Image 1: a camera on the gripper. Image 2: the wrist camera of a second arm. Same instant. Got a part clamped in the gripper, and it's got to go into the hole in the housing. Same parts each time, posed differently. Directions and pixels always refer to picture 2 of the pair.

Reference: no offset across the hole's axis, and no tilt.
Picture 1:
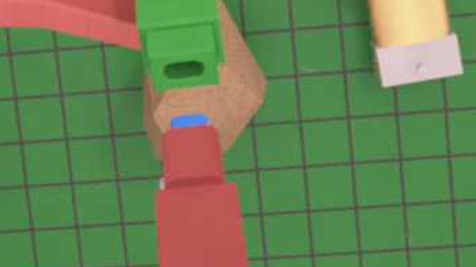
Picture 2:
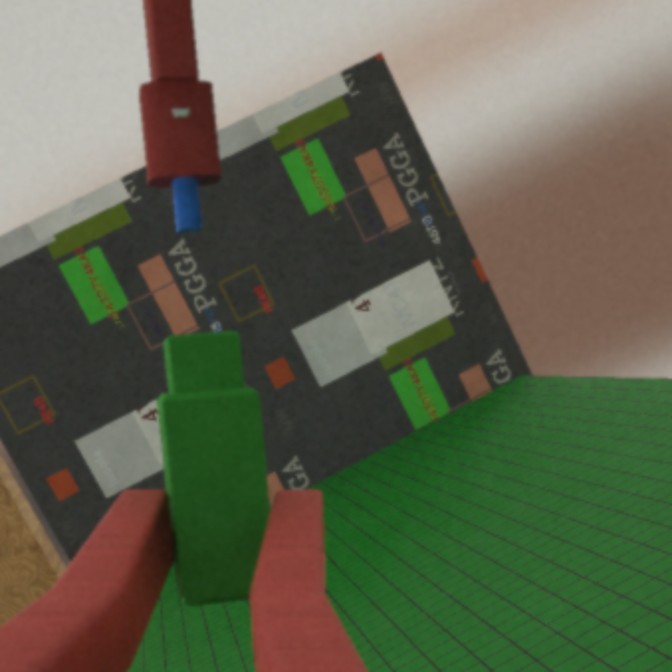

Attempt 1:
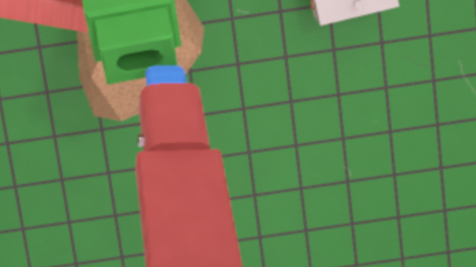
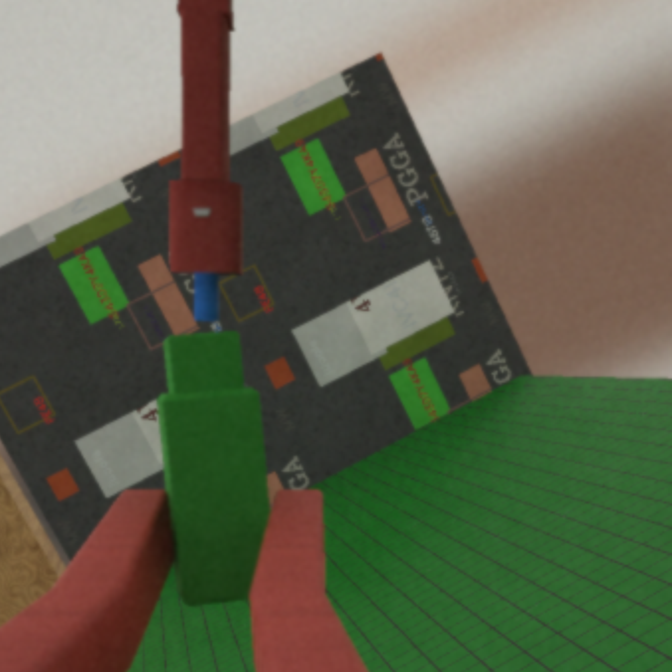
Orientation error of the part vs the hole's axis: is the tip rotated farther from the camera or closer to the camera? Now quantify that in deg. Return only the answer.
farther, 2 deg

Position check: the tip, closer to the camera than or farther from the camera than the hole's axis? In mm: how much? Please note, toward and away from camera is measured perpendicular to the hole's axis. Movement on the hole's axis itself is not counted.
farther, 3.7 mm

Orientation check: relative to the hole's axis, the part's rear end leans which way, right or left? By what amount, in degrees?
right, 6 deg
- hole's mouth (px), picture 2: (199, 334)
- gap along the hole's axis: 1.8 mm

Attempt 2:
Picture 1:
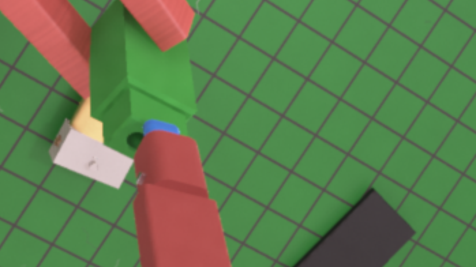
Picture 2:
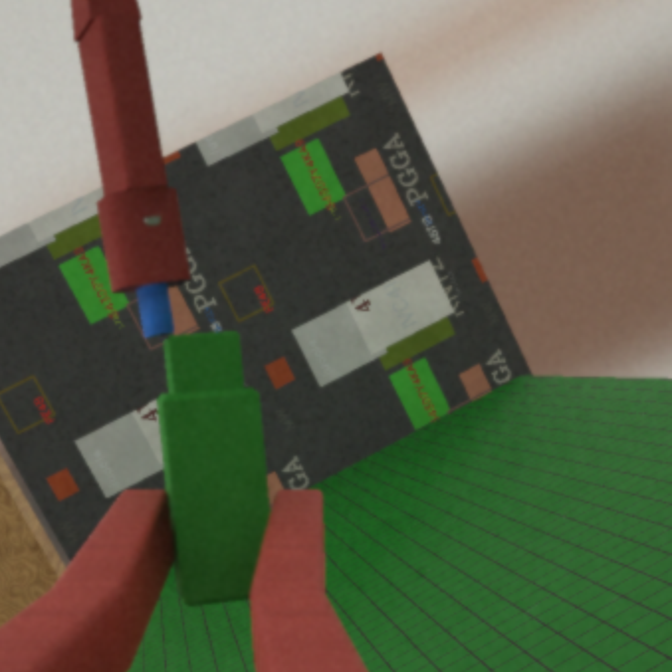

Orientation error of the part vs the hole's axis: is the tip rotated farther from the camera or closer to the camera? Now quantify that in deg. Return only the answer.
closer, 1 deg

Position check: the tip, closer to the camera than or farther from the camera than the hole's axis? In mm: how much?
closer, 0.8 mm

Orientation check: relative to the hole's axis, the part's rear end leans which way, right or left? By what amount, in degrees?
left, 4 deg
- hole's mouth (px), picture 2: (199, 334)
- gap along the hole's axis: 0.3 mm

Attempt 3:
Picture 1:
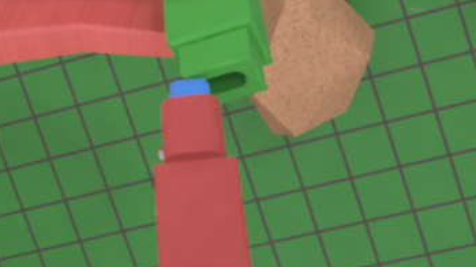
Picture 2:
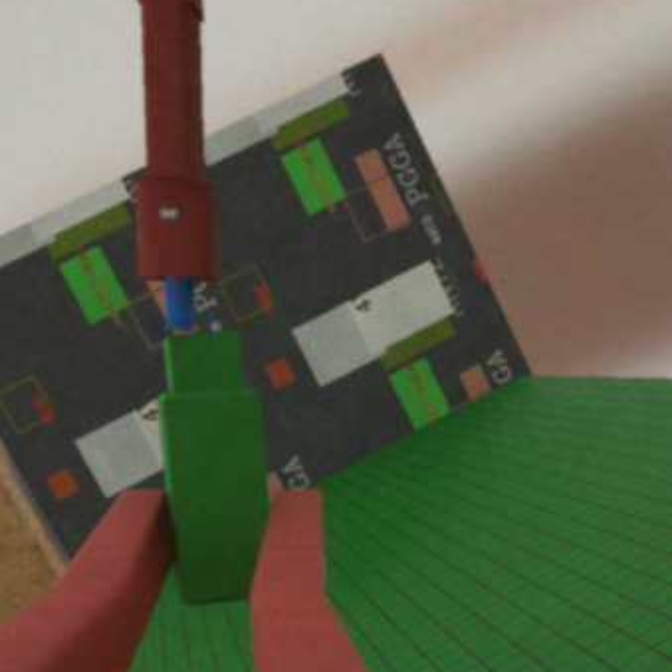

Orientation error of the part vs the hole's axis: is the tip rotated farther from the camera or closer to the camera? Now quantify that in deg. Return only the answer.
farther, 1 deg

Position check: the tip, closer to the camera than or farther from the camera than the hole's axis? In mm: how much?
closer, 5.3 mm

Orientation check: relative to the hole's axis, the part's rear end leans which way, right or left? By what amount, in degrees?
right, 4 deg
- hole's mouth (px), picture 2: (199, 334)
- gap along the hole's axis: 0.6 mm
